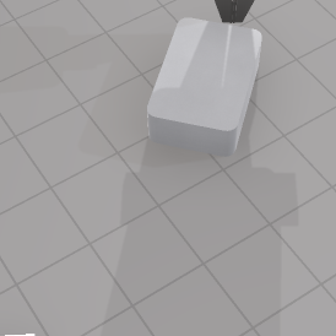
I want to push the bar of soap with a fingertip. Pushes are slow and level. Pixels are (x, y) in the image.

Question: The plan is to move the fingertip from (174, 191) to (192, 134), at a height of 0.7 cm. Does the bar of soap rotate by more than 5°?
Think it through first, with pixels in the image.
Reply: In the image, it goes mostly up.
The center of mass is at (205, 84). Projected to the push's height, it's at (205, 91).
The push's line passes through the center of mass.
Pushing up, through the center of mass, slides it with almost no turn.
Answer: No
